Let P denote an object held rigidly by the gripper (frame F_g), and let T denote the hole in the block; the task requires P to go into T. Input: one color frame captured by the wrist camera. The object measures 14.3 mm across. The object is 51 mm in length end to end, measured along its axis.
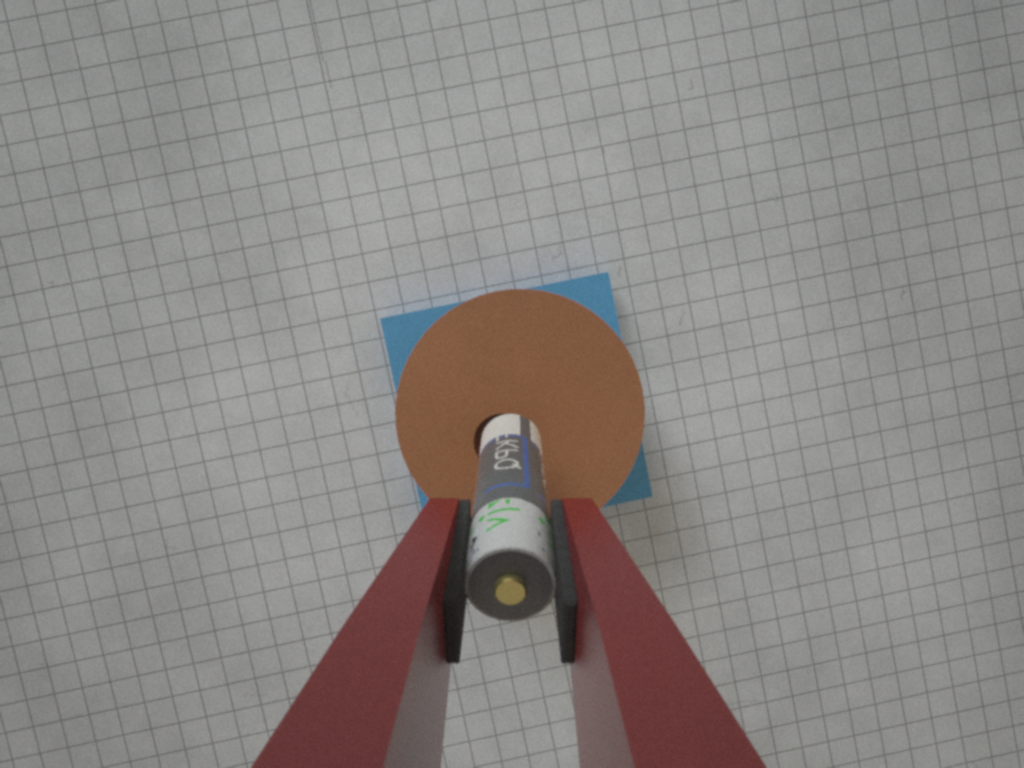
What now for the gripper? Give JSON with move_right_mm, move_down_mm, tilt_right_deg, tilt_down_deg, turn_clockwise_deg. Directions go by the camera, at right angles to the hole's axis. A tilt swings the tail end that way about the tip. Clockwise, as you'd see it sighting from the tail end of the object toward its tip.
{"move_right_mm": -2.3, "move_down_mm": 1.8, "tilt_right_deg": 1, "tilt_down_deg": -18, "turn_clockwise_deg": 0}
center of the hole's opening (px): (501, 441)
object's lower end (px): (511, 440)
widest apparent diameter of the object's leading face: 59 px
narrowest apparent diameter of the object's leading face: 52 px
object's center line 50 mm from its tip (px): (510, 586)
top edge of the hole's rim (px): (501, 413)
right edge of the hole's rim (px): (529, 441)
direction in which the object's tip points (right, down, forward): [0.00, -0.34, 0.94]
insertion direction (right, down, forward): [-0.03, -0.04, 1.00]

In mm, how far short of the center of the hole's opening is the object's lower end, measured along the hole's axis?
Can't tell exactly when looking along the axis: about 8 to 23 mm. A look from the side would settle it.
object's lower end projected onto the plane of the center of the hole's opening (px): (510, 434)
